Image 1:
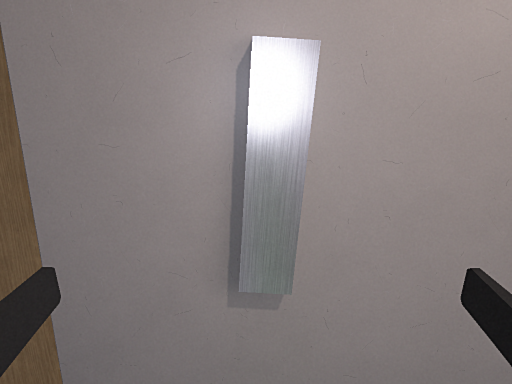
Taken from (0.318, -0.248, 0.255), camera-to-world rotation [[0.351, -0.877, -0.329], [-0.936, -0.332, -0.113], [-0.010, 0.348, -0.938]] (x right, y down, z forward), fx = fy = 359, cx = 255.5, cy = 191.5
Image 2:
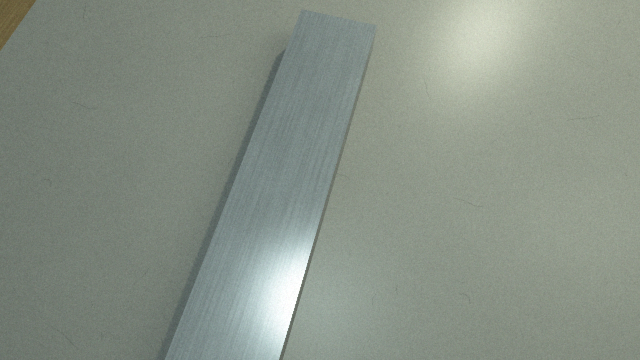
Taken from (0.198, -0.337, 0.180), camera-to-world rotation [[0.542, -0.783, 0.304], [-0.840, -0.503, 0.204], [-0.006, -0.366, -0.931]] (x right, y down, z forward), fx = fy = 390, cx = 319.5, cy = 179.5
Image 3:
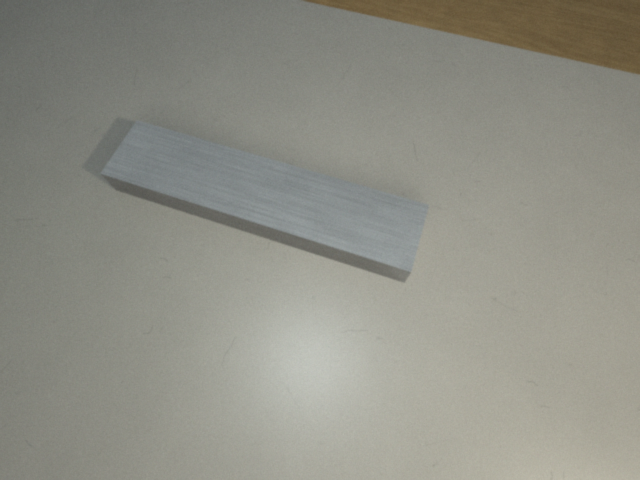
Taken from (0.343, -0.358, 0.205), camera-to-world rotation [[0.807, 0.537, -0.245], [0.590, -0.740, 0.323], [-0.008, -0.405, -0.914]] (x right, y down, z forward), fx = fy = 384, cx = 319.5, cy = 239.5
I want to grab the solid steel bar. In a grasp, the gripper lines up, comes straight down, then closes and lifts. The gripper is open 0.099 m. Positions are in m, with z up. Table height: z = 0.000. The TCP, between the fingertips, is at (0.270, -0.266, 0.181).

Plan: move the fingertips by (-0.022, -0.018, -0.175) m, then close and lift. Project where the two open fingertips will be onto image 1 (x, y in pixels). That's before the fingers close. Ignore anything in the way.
(204, 173) and (340, 173)

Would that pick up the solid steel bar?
Yes

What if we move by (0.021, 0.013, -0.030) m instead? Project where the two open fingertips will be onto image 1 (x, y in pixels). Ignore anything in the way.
(78, 154) and (409, 154)

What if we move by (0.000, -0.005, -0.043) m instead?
(134, 217) and (411, 217)
